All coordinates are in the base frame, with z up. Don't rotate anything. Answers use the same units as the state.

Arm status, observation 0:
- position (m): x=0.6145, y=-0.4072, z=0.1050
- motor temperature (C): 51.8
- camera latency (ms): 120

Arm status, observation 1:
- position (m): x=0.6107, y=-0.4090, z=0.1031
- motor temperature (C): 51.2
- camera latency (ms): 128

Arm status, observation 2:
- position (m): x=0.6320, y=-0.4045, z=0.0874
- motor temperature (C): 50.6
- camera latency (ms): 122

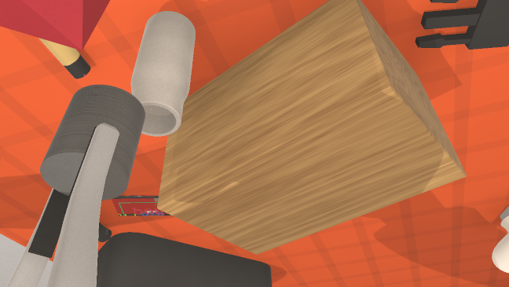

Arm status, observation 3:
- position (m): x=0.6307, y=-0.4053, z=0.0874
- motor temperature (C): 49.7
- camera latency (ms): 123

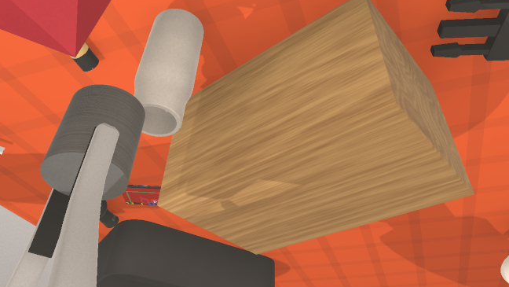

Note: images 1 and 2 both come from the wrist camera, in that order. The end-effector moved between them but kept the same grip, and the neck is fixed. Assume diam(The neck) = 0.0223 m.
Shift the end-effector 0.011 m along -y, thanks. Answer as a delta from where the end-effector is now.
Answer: x=0.0000, y=-0.0110, z=0.0000
